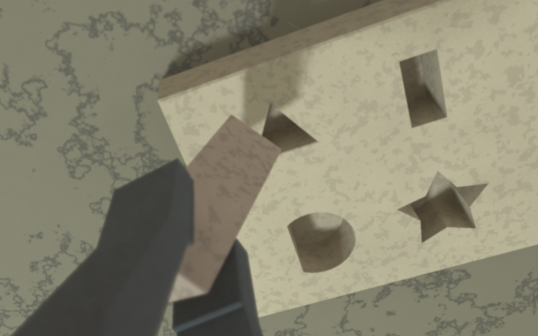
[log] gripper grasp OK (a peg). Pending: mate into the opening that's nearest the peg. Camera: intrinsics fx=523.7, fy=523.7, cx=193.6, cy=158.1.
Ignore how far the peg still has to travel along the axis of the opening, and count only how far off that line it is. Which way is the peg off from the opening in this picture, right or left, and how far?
Left, 13.9 mm
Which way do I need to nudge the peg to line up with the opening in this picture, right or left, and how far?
Right, 13.9 mm
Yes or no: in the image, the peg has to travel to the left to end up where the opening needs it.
No
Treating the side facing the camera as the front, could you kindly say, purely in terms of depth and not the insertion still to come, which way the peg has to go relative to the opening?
Toward the back
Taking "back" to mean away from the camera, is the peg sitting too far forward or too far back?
too far forward
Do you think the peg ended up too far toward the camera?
Yes
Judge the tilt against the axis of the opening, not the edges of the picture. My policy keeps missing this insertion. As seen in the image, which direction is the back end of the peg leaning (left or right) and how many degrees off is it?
Left, 18.0 degrees
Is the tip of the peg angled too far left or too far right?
Too far right
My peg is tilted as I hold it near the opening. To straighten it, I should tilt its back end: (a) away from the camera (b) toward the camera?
a
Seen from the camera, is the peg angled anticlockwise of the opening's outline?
Yes
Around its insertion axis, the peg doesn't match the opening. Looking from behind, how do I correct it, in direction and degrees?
Clockwise by 10.4°
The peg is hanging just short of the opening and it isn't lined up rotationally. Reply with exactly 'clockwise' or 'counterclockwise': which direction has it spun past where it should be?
counterclockwise
